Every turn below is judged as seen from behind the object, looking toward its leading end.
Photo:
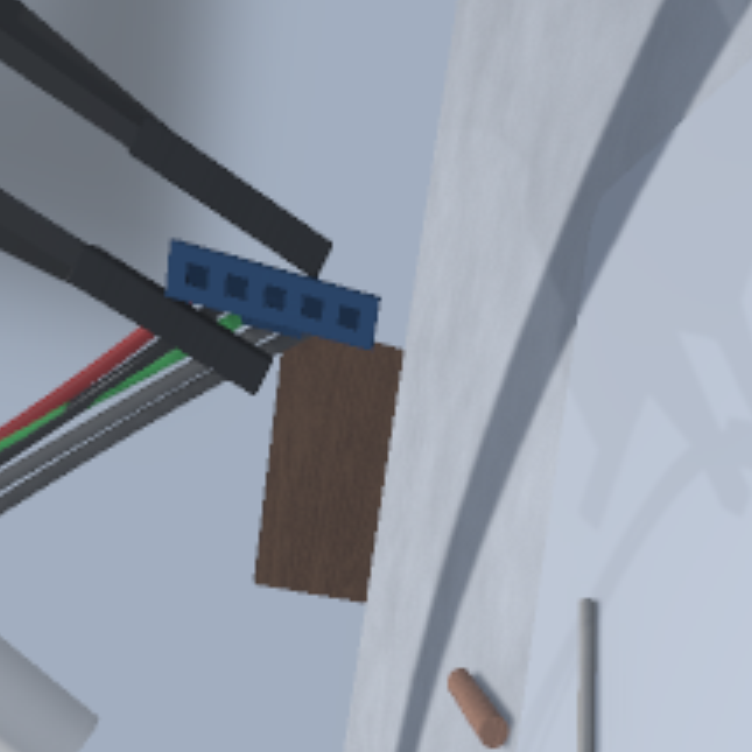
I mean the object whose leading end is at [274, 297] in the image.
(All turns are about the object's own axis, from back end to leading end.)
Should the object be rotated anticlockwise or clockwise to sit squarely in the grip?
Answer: anticlockwise
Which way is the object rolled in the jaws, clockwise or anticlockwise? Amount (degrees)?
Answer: clockwise, 19 degrees
